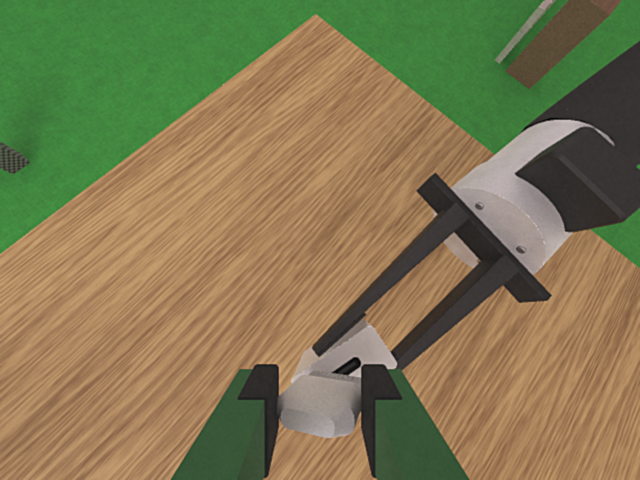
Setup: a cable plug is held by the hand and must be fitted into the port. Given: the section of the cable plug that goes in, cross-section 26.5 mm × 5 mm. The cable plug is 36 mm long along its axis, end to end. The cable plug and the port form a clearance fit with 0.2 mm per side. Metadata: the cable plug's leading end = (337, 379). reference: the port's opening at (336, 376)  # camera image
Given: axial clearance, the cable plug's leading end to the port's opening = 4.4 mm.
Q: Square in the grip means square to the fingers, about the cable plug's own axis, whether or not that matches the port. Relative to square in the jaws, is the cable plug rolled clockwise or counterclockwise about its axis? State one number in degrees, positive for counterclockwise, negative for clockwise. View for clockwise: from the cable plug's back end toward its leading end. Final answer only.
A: 0
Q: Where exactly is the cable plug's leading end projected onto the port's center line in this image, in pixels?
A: (337, 379)
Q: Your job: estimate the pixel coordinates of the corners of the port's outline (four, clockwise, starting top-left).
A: (310, 387), (356, 354), (363, 364), (316, 397)
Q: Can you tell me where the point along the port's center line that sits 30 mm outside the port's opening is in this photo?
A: (338, 401)
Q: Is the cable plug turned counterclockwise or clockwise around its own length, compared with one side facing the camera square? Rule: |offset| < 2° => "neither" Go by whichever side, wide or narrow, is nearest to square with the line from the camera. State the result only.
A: Counterclockwise
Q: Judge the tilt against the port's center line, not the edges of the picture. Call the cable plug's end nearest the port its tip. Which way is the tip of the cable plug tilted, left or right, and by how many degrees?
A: Right, 18 degrees
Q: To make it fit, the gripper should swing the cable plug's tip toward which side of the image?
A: Left
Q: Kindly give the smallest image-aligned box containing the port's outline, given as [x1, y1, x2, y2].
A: [310, 354, 363, 397]
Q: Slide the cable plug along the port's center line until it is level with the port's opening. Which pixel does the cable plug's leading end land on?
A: (337, 376)
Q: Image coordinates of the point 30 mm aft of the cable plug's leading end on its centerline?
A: (313, 413)
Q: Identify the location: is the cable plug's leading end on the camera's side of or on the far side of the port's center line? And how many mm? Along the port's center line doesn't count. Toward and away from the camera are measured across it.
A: Far side, 0.1 mm
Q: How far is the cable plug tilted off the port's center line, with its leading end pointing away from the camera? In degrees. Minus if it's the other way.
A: -4
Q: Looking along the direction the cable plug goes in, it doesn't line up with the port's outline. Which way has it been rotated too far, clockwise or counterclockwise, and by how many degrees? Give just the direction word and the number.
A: clockwise 35
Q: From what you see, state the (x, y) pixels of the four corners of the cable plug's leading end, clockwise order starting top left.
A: (310, 369), (365, 377), (365, 389), (310, 380)
